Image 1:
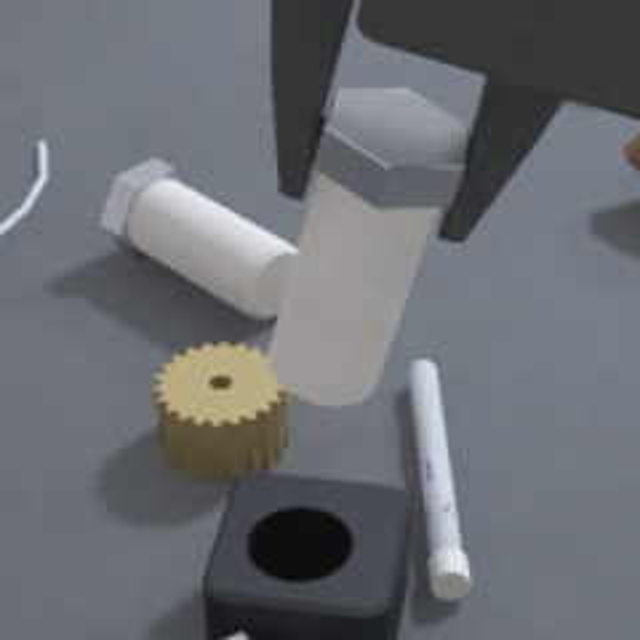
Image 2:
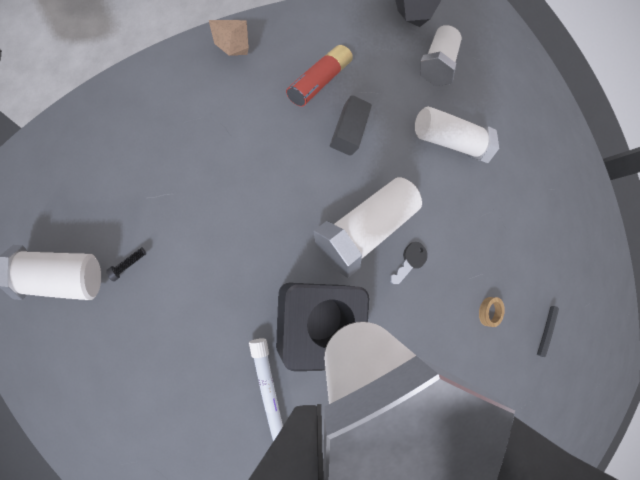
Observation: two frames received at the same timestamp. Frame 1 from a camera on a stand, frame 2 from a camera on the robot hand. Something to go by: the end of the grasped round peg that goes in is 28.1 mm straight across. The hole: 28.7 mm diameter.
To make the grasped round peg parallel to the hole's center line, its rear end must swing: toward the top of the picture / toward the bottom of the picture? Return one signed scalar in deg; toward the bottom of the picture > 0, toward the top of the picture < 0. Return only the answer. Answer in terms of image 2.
-1
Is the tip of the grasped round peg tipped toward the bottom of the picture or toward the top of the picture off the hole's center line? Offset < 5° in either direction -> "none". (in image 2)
none
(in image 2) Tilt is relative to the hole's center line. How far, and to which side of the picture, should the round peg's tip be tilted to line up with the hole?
15° to the left
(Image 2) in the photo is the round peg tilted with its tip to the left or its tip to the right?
right
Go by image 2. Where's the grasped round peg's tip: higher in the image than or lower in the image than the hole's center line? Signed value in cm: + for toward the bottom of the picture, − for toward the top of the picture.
+0.32
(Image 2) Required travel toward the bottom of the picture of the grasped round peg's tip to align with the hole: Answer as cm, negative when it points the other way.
-0.32
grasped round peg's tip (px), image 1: (320, 373)
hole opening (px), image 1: (299, 543)
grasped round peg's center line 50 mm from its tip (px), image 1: (371, 211)
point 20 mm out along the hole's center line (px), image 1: (297, 488)
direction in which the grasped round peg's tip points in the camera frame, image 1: [-0.24, 0.77, 0.60]
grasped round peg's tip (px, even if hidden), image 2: (360, 356)
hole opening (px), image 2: (331, 324)
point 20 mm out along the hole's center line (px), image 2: (343, 330)
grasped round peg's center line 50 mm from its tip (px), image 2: (391, 414)
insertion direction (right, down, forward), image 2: [-0.27, 0.11, 0.96]
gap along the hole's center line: 5.63 cm
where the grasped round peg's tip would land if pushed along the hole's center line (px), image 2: (321, 330)
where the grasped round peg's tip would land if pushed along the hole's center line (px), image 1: (324, 537)
